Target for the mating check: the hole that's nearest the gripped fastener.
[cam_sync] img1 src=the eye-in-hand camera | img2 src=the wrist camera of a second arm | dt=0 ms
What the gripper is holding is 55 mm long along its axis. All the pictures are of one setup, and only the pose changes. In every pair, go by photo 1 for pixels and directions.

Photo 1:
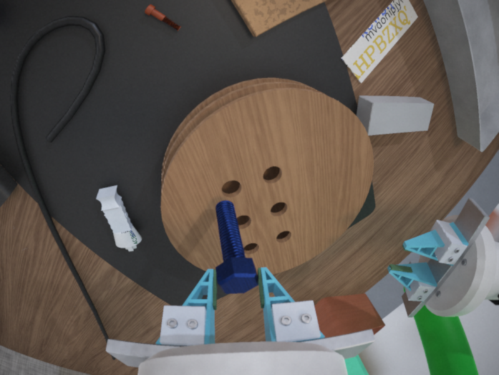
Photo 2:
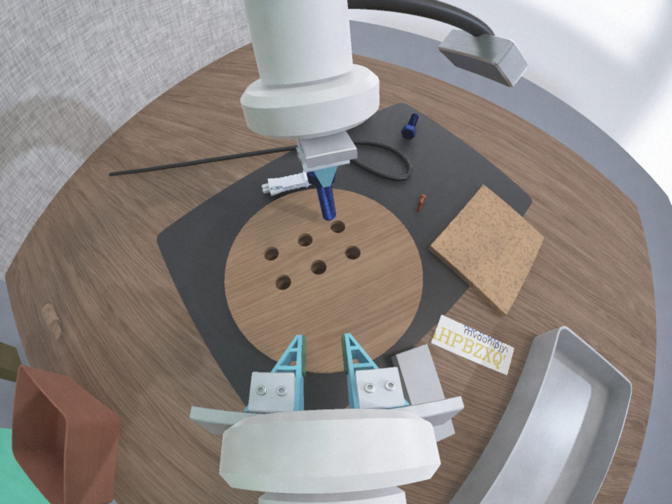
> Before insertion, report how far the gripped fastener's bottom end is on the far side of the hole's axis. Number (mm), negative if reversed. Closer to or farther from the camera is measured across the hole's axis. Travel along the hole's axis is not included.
4.4

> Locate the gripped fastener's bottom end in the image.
[224, 206]

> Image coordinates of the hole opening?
[231, 188]

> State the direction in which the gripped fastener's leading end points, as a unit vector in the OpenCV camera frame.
[-0.19, -0.64, 0.75]

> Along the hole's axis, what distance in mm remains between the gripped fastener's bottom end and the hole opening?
9.2 mm

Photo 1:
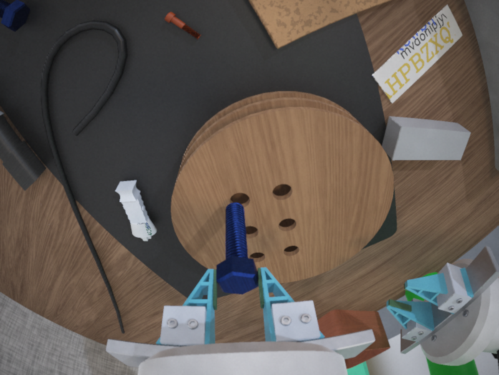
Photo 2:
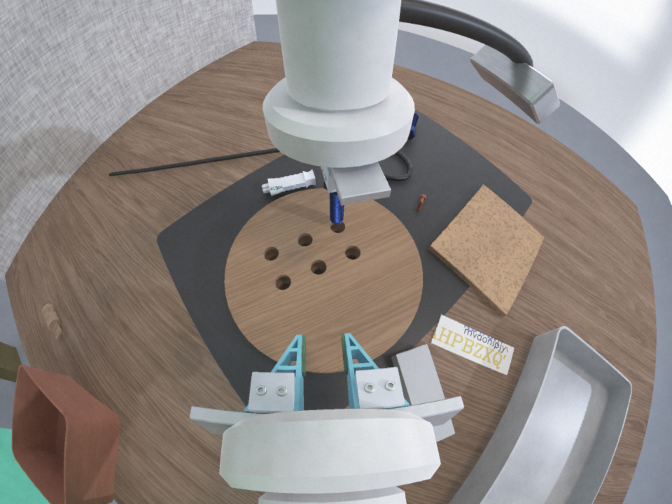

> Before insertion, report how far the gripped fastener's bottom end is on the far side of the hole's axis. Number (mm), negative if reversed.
0.5

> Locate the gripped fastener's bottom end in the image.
[234, 209]

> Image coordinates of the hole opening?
[239, 200]

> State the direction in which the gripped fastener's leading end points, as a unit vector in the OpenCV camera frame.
[-0.07, -0.60, 0.79]

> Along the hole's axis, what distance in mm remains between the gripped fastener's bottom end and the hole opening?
7.4 mm

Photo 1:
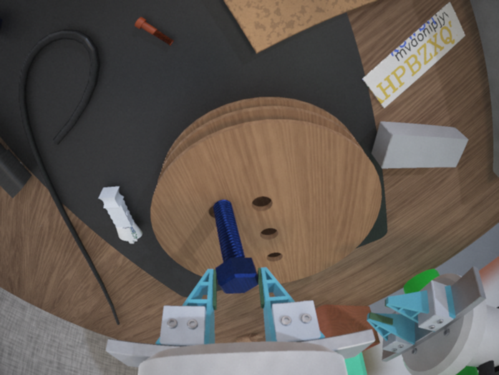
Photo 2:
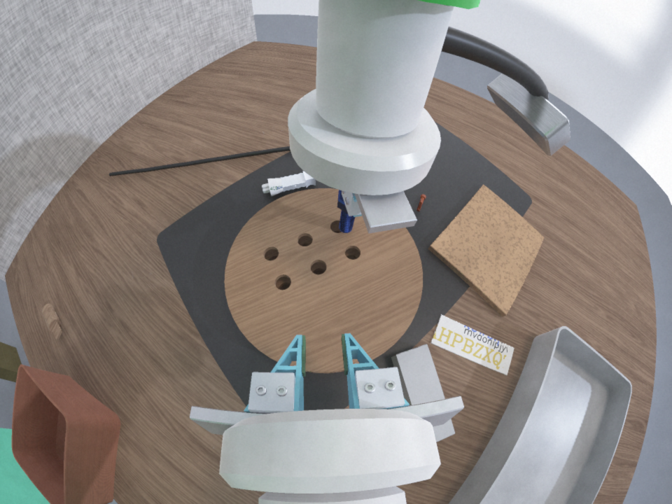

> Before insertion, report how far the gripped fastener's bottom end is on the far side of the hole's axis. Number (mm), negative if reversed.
-6.4

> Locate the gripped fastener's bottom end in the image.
[222, 206]

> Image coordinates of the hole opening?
[218, 212]

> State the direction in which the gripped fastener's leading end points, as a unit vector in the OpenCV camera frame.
[-0.22, -0.65, 0.73]

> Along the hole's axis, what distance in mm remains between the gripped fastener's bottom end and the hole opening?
1.0 mm

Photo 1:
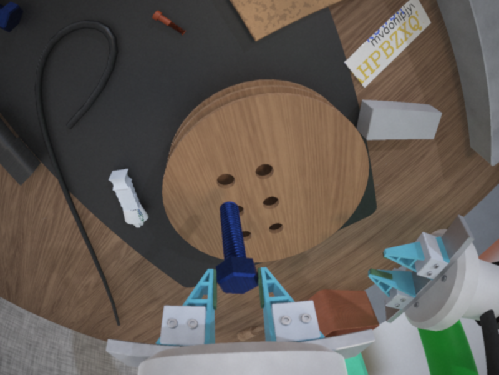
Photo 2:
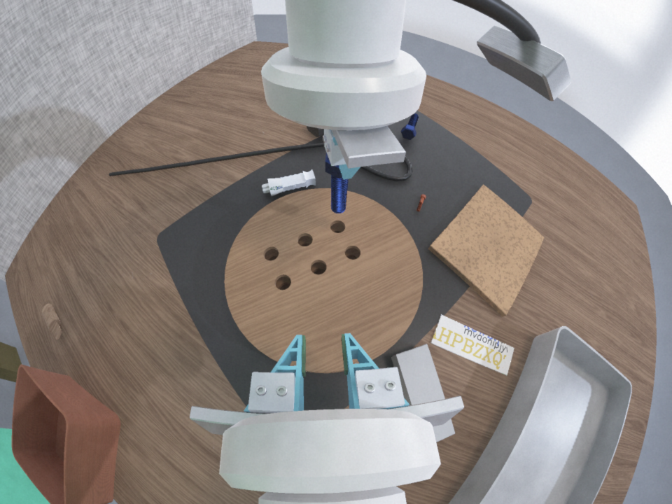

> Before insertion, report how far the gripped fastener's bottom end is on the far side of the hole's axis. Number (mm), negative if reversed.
0.3

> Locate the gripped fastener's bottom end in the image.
[228, 208]

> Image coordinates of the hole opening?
[225, 181]

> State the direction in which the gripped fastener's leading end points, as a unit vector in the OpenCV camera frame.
[-0.14, -0.62, 0.77]

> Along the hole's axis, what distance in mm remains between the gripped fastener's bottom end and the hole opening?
27.2 mm

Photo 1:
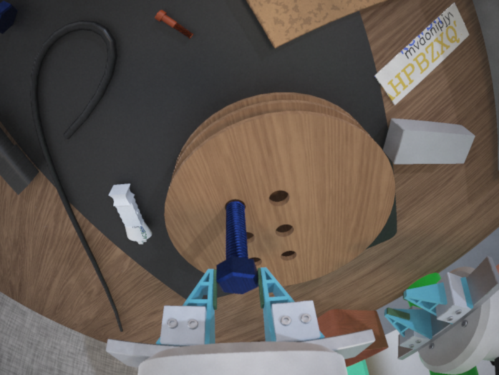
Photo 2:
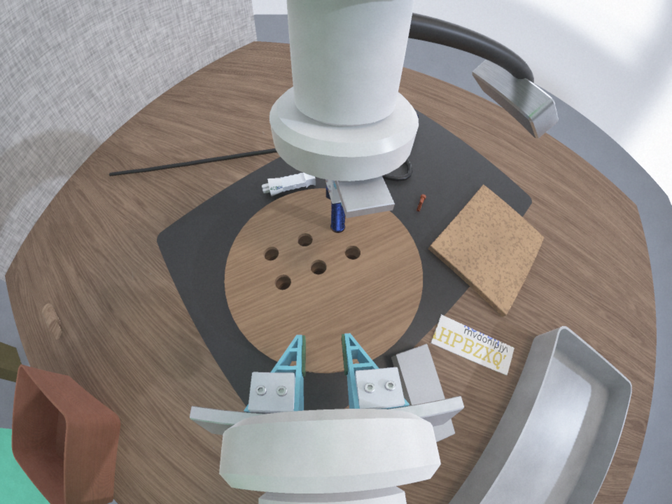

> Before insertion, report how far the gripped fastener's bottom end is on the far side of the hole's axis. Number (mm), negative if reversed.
0.0

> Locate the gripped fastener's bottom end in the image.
[235, 207]

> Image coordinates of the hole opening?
[235, 207]

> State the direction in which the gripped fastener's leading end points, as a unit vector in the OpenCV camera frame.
[-0.06, -0.62, 0.78]

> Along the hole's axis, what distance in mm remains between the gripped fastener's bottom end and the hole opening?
0.7 mm
